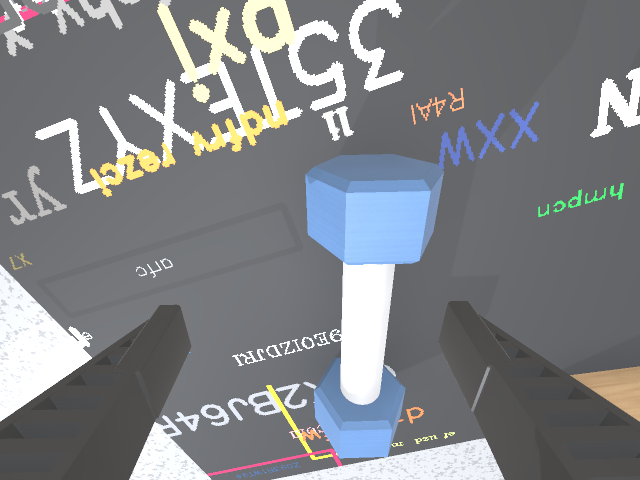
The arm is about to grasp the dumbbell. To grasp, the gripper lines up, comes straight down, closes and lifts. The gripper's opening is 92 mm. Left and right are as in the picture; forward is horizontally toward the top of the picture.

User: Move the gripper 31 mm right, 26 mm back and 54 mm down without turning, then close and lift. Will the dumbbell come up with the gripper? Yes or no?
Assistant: Yes
